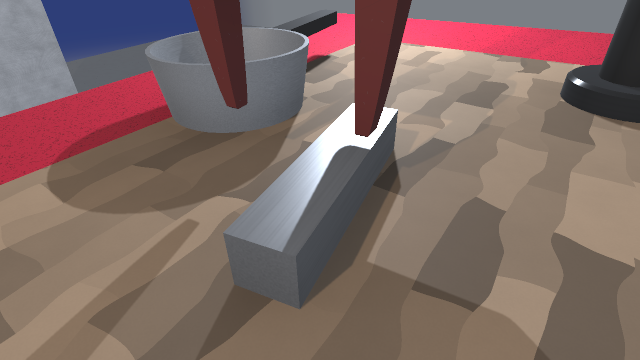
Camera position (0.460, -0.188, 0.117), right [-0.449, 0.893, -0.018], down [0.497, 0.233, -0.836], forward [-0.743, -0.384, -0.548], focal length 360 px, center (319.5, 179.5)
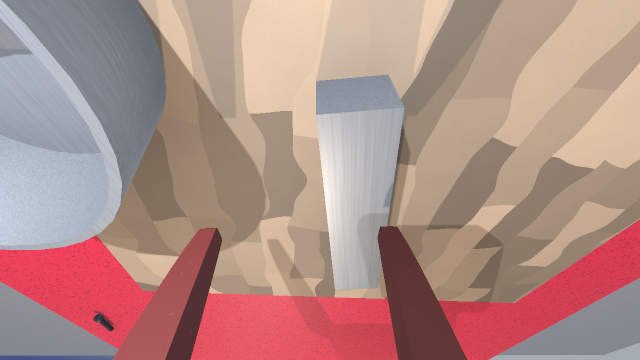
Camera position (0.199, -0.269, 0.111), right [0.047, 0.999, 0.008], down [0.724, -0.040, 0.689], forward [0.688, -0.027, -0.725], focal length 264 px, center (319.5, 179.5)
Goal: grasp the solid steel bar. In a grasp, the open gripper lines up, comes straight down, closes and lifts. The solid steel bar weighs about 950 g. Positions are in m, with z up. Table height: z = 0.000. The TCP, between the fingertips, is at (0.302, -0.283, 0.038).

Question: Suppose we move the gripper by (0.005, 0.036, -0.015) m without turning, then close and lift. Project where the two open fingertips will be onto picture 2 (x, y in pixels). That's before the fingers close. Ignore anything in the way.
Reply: (298, 211) and (442, 209)

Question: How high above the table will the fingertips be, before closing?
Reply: 0.022 m

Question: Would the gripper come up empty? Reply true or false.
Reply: false
